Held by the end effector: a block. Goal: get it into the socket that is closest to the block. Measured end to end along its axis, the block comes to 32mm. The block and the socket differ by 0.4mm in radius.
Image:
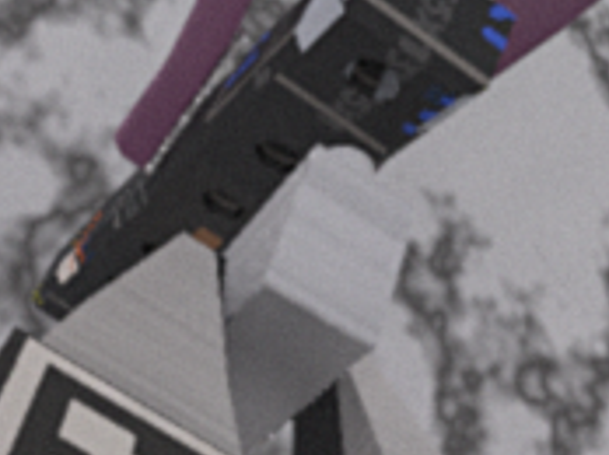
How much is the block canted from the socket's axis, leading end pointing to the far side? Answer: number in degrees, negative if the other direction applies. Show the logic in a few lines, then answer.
Leading end at [296, 221]
20 mm back along its center line: [253, 332]
If it were straight, that would be at [238, 344]
The difference has a component of 14.3 px to the near side
At about 3.47 px/mm, that's 14.3 / 3.47 = 4.1 mm
Its back end leans asin(4.1 / 20) = 12° that way, so its leading end points to the far side
Answer: 12
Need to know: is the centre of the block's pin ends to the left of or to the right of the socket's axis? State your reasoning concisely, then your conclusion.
Leading end at [296, 221], socket at [321, 122]
Gap along the axis ≈ 17.1 mm
Pushed straight in, it lands at [340, 130]
Its miss has a component of 20.3 px right
Scale that way ≈ 6.98 px/mm
Offset = 20.3 / 6.98 = 2.9 mm
Answer: Right
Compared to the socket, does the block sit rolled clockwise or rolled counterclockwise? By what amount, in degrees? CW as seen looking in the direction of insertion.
4° counterclockwise
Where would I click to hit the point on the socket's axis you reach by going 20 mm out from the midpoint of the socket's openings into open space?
[268, 230]
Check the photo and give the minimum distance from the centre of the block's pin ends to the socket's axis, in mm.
2.9
